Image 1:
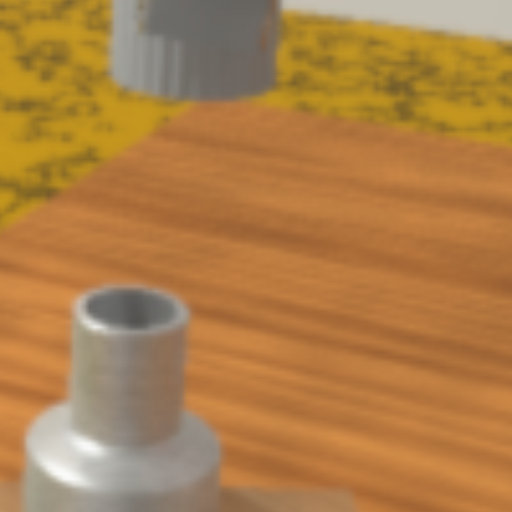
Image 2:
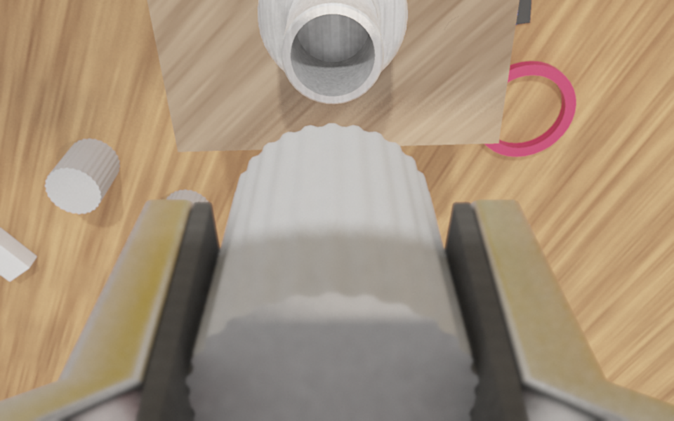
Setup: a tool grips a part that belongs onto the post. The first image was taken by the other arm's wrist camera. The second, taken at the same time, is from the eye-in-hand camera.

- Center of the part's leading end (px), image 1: (192, 78)
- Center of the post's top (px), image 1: (131, 308)
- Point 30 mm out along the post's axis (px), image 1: (141, 132)
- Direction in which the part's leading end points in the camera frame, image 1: [-0.05, 0.97, 0.23]
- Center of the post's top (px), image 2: (332, 56)
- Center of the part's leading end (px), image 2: (332, 212)
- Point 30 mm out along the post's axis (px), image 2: (332, 130)
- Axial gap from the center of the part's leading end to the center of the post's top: 3.92 cm
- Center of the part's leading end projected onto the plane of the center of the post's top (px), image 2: (332, 95)
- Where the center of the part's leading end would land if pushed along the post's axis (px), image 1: (177, 310)
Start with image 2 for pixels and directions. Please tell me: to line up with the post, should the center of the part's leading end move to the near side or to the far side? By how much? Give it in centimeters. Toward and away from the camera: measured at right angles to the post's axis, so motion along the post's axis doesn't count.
Near side, 0.74 cm
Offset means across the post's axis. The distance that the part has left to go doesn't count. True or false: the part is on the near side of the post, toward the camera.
False
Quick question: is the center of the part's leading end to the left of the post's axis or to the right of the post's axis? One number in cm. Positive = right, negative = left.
-0.01
